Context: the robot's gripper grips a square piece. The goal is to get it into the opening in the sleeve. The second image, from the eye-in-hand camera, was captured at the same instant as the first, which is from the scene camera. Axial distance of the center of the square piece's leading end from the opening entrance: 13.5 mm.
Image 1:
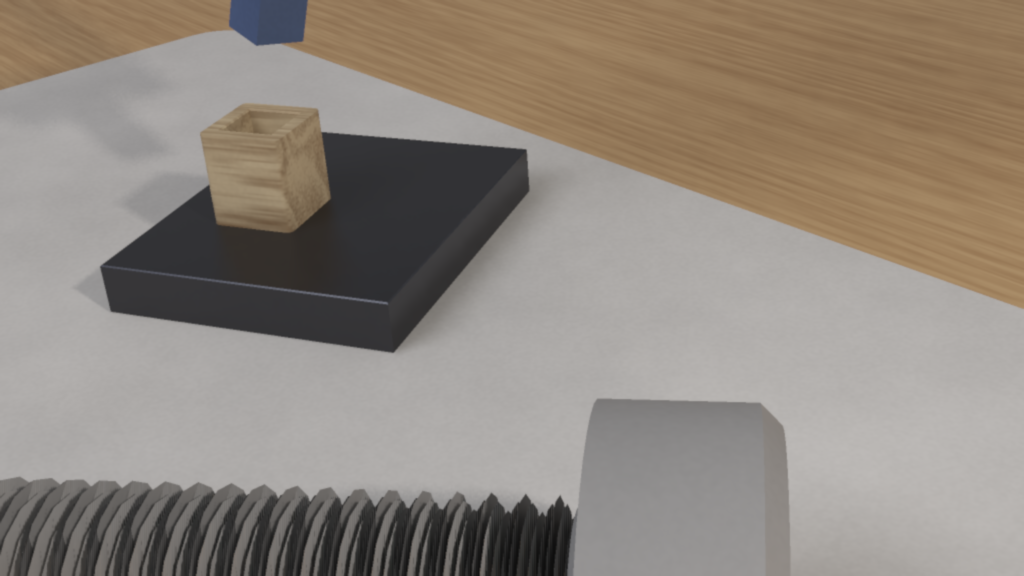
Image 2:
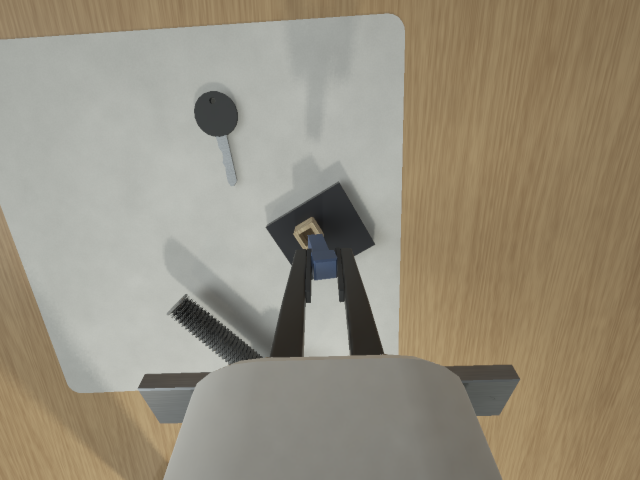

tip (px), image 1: (266, 33)
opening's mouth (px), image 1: (259, 121)
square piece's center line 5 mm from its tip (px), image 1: (268, 4)
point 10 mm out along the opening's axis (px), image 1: (250, 63)
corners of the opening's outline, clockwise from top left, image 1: (220, 129), (249, 109), (298, 113), (270, 134)
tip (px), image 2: (315, 240)
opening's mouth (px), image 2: (308, 237)
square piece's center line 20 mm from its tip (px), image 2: (321, 257)
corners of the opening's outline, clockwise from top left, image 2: (298, 234), (310, 227), (318, 239), (306, 246)
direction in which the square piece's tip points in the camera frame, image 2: [-0.18, -0.45, 0.87]
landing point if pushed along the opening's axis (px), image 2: (315, 234)
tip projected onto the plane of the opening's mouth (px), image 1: (278, 111)

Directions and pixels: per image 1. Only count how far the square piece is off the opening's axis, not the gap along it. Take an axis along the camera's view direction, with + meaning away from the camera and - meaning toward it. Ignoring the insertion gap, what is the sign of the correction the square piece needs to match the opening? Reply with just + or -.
-

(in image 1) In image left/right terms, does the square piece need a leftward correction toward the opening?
Yes

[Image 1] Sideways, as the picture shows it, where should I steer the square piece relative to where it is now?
Further left

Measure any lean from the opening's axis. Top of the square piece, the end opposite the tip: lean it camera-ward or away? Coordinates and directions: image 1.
Away

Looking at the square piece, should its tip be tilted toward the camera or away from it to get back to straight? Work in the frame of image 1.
toward

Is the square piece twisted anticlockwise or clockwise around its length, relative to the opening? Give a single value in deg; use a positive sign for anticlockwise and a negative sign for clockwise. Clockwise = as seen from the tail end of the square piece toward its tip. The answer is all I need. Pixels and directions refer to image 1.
-29

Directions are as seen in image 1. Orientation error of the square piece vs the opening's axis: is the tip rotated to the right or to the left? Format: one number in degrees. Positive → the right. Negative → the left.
-14
